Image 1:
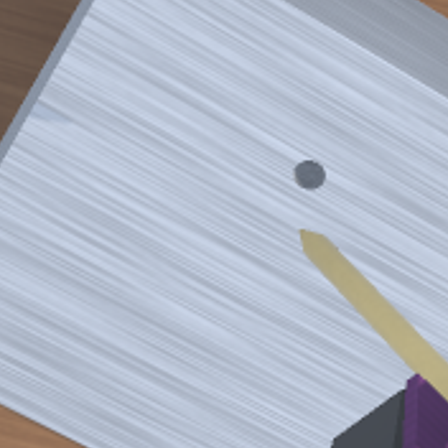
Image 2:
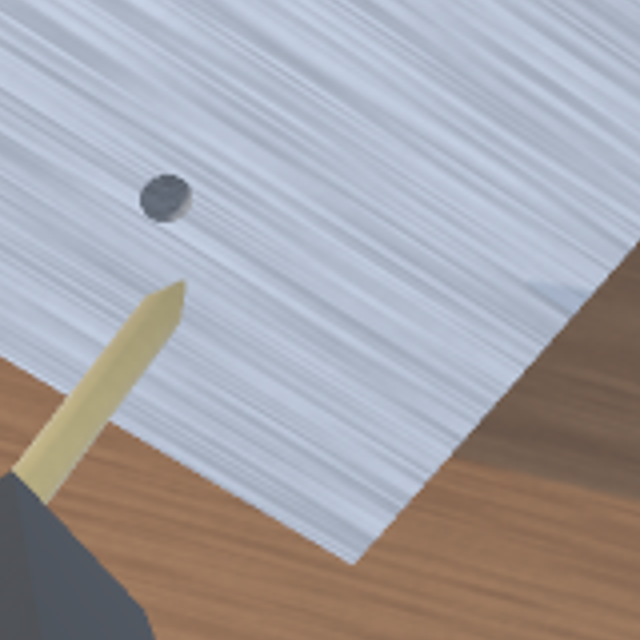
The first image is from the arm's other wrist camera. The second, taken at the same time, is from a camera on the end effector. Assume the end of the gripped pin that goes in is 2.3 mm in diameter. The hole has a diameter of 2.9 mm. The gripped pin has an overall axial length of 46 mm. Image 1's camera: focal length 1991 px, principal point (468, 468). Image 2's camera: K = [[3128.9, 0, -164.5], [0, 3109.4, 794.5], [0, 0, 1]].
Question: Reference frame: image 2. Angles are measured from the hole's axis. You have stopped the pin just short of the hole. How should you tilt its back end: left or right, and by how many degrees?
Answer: Right, 25°

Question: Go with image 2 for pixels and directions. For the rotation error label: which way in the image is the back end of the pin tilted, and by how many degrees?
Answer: Left, 25°
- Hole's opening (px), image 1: (309, 175)
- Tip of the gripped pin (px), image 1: (301, 230)
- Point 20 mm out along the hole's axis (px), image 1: (293, 290)
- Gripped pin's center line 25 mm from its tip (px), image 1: (421, 357)
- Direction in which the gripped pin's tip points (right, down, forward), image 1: [-0.43, -0.47, 0.77]
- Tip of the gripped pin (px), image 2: (183, 282)
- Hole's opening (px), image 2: (166, 198)
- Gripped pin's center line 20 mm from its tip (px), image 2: (37, 475)
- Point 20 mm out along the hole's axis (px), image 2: (200, 369)
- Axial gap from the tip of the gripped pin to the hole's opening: 10.2 mm
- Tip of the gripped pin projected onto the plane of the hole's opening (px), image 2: (166, 199)
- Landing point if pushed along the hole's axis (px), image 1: (309, 174)
